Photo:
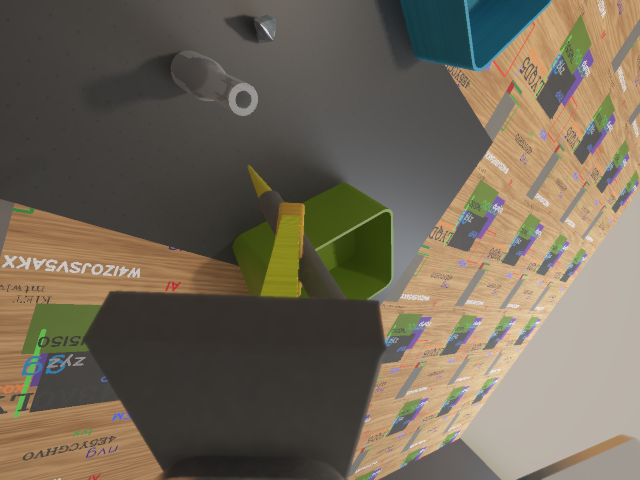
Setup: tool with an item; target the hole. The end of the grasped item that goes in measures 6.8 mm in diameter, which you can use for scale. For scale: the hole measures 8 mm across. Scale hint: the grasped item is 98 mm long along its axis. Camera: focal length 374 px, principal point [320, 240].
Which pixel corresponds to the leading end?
[248, 166]
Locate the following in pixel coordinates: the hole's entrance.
[243, 99]
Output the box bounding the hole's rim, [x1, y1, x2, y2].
[235, 90, 251, 108]
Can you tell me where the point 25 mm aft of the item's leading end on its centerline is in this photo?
[267, 197]
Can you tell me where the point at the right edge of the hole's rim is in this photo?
[251, 98]
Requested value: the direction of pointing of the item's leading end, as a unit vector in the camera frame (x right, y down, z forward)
[-0.41, -0.61, 0.68]
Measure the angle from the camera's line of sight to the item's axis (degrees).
32
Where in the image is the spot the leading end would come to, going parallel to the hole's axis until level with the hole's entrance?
[224, 147]
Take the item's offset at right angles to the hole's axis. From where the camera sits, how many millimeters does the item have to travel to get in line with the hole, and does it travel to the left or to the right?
12.4 mm, to the right
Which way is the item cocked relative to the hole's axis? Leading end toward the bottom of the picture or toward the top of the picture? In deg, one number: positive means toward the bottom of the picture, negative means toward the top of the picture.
-6
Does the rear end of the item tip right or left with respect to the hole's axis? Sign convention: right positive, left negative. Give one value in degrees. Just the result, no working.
-10
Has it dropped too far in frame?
Yes
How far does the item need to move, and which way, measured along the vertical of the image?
20.2 mm toward the top
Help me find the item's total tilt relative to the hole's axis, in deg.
12
